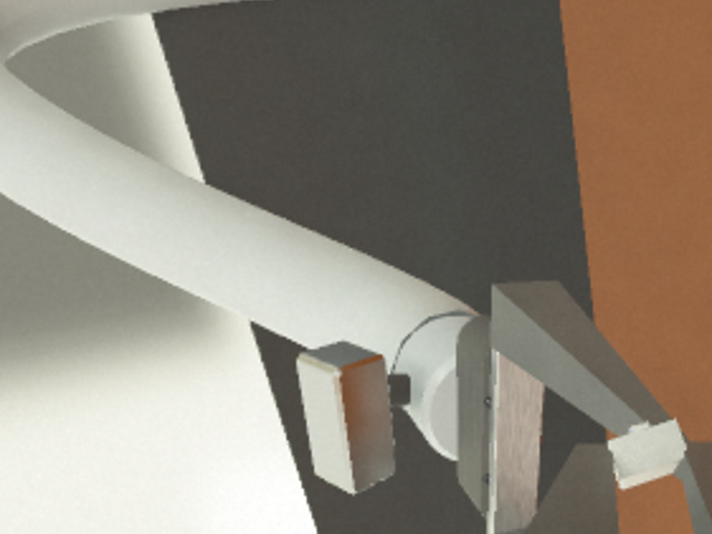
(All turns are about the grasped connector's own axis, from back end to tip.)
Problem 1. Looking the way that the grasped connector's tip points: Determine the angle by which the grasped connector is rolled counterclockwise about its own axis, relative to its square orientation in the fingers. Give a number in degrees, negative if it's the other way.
17
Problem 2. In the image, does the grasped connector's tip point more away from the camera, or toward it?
away
